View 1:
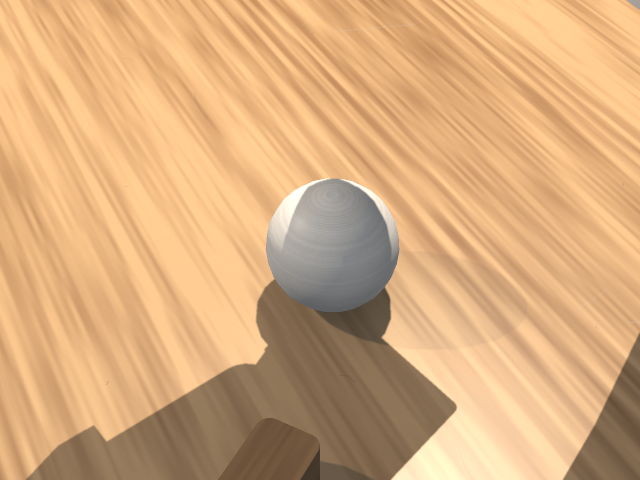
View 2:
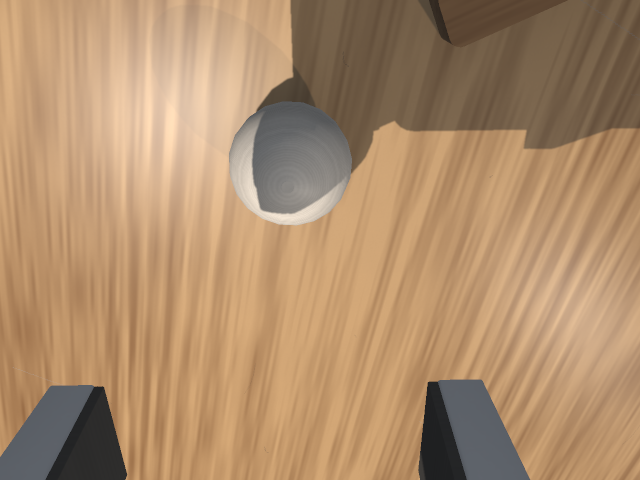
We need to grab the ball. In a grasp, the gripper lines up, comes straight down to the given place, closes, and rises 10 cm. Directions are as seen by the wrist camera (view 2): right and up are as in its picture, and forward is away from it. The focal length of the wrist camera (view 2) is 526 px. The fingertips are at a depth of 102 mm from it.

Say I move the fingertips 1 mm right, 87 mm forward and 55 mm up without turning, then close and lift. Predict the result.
It's held firmly, and lifts cleanly.
